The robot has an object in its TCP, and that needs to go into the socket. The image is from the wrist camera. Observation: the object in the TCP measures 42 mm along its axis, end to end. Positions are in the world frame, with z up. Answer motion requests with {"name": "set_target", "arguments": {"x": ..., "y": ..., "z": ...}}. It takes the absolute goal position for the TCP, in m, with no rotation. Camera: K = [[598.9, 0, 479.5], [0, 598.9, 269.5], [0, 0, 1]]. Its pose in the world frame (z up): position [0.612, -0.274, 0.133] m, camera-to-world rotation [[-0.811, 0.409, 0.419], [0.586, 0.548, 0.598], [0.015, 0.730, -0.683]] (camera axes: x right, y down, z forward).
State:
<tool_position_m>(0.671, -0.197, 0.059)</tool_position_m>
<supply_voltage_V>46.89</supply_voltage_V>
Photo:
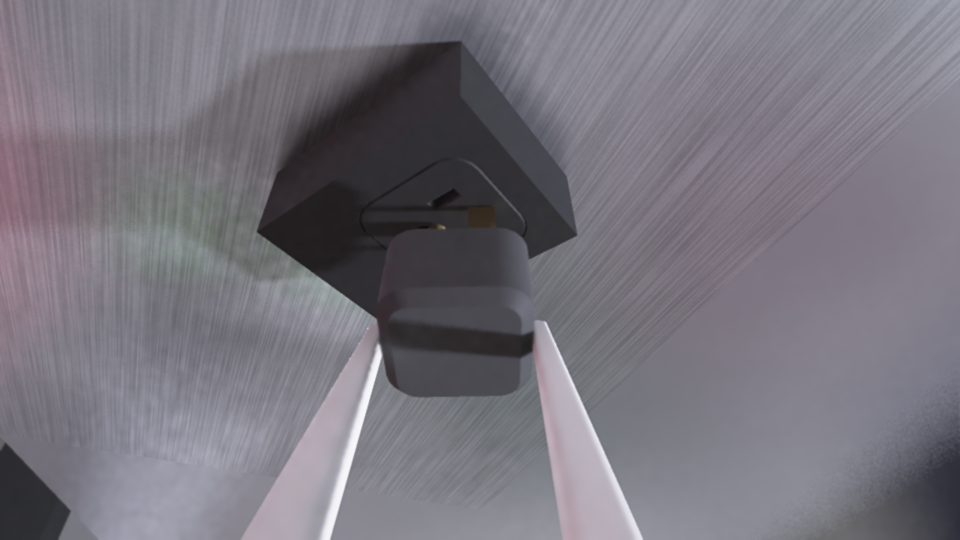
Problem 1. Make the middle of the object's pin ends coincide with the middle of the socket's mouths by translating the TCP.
{"name": "set_target", "arguments": {"x": 0.674, "y": -0.200, "z": 0.058}}
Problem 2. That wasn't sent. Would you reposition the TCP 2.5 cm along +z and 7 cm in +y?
{"name": "set_target", "arguments": {"x": 0.671, "y": -0.127, "z": 0.084}}
